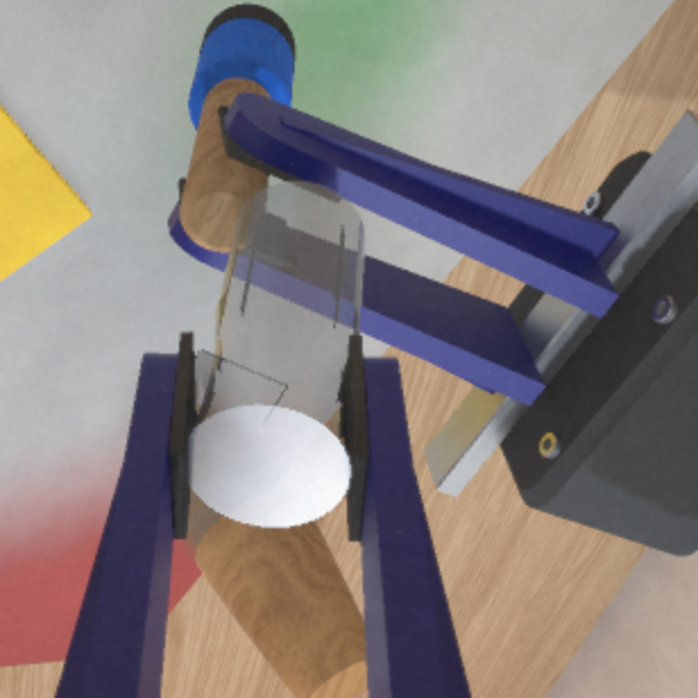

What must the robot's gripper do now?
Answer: Swing the held attachment's back end 3 degrees to the right and 6 degrees toward the viewer, pivoting on its leading end. Move the held attachment 12.5 mm to the left and 0.8 mm toward the viewer. Then push it straight on.
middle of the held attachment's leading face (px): (300, 236)
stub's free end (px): (221, 220)
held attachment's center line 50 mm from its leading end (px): (267, 457)
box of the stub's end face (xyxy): [191, 192, 251, 247]
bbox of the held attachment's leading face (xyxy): [235, 180, 365, 289]
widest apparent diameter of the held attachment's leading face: 130 px
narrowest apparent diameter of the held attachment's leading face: 108 px
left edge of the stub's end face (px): (191, 217)
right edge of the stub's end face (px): (251, 223)
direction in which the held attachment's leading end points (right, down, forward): [0.08, -0.62, 0.78]
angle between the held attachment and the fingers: 6 degrees
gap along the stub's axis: 1.3 mm
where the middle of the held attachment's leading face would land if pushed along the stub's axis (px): (300, 233)
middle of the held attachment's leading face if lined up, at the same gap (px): (220, 224)
